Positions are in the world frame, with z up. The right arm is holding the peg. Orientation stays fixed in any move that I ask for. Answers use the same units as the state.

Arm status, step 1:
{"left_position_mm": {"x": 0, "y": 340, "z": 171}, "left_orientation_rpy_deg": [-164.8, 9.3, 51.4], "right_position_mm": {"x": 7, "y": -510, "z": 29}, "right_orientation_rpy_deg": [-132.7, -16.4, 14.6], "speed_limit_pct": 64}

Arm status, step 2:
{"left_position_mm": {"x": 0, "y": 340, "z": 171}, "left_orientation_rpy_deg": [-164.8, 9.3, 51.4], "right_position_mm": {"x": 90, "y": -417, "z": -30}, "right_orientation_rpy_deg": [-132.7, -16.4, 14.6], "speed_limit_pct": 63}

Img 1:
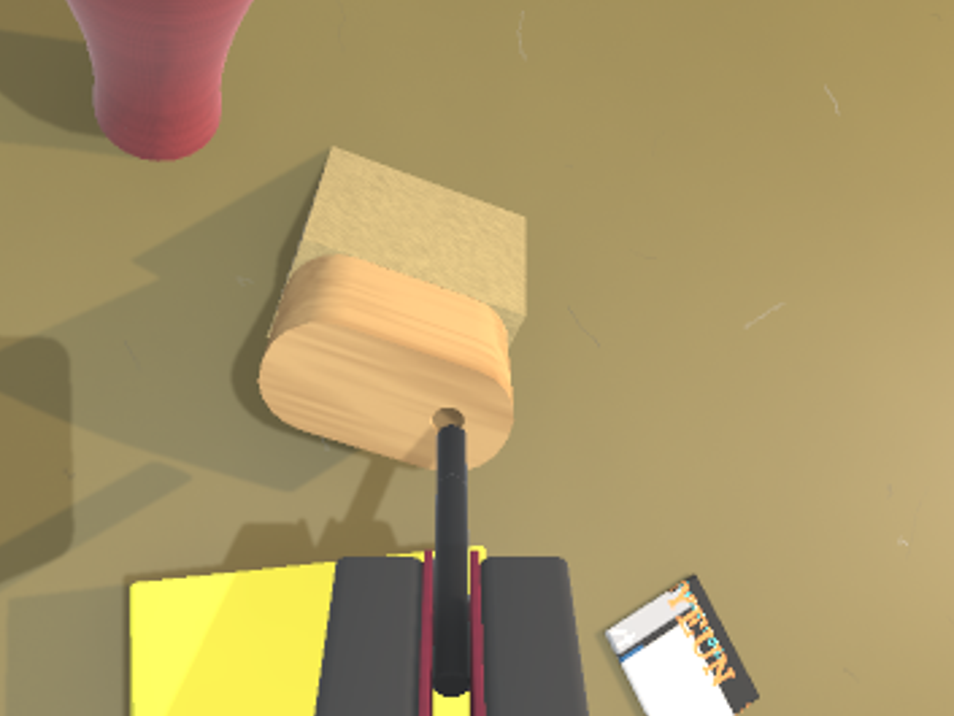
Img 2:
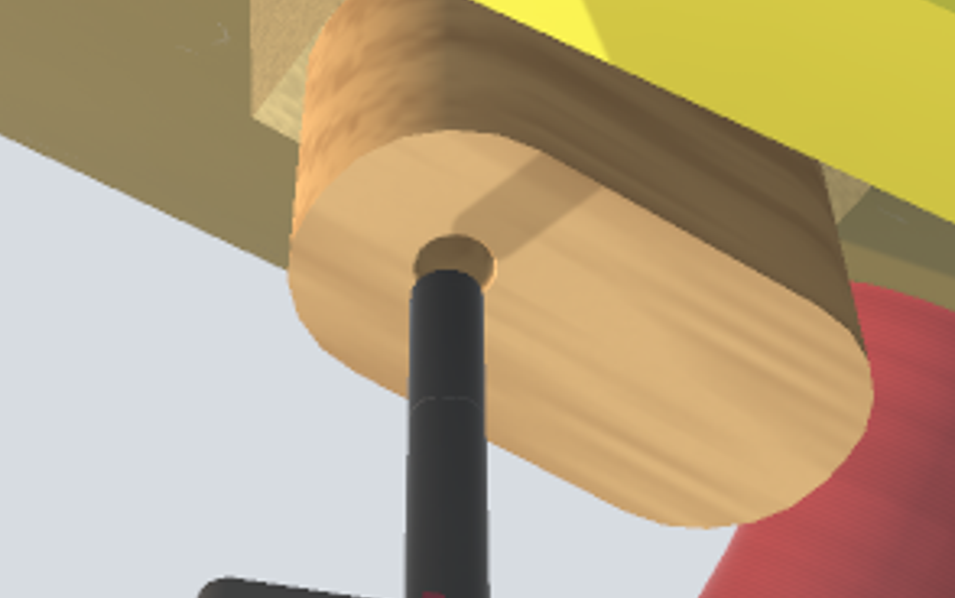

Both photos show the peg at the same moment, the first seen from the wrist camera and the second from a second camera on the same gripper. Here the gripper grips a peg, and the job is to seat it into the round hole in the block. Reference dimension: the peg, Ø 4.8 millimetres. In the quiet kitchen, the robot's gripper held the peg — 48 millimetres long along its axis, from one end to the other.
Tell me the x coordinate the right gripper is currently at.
90
